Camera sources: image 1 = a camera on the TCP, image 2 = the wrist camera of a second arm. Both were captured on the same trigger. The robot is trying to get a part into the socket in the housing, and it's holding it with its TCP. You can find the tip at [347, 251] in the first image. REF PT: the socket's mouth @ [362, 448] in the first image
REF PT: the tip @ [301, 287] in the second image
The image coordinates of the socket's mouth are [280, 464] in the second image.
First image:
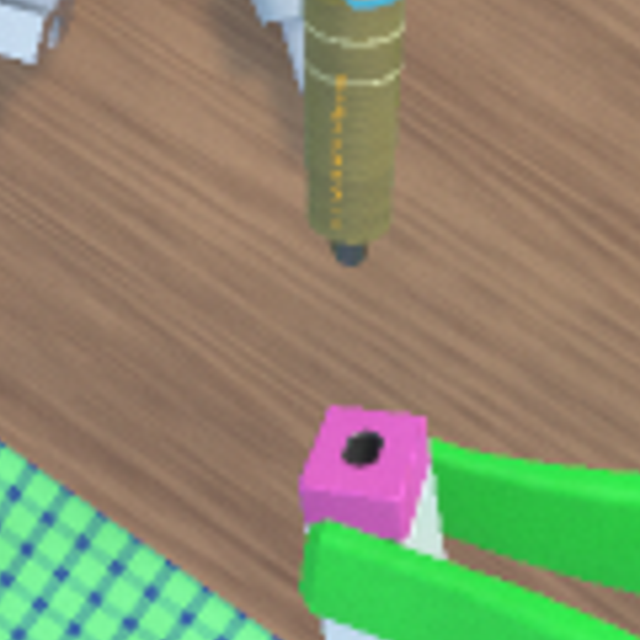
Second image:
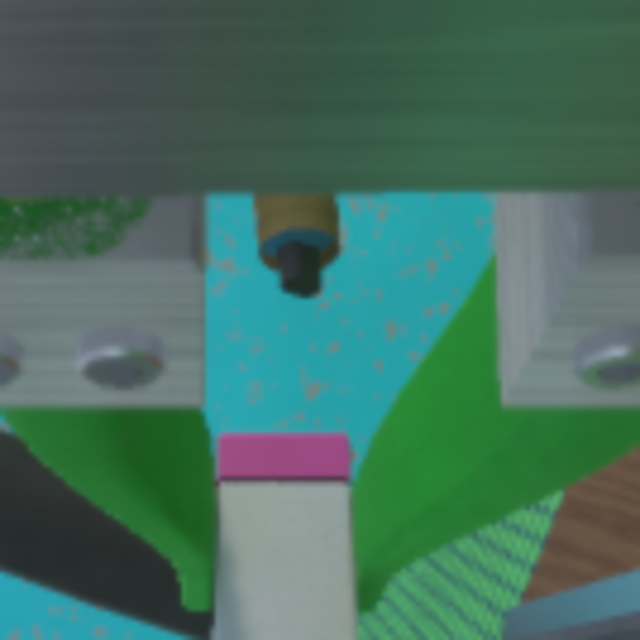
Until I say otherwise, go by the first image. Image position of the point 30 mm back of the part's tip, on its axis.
[352, 55]
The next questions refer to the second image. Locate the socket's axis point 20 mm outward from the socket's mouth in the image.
[278, 344]
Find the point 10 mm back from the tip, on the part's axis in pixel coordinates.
[297, 226]
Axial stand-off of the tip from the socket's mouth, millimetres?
29.2 mm
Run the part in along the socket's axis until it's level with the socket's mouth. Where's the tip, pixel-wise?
[305, 460]
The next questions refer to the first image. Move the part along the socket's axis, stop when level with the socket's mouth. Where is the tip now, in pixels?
[374, 433]
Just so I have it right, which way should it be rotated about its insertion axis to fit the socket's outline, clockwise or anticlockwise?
Clockwise
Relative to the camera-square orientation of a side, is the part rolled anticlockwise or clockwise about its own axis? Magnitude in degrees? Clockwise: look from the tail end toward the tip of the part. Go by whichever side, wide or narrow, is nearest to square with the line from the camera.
Unclear from this view: probably between 8 deg anticlockwise and 46 deg anticlockwise. I'd look again from closer, or from another side.
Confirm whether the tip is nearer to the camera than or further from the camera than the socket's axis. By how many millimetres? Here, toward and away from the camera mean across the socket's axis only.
Further, 2.8 mm
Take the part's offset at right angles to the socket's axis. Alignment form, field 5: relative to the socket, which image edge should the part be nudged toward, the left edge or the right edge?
Left edge
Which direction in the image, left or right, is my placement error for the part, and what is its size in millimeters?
Right, 2.0 mm
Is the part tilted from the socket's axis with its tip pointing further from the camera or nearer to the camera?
Further
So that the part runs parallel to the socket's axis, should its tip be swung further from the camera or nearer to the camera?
Nearer
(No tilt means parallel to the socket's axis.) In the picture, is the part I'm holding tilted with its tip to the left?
Yes
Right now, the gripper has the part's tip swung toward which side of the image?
Left
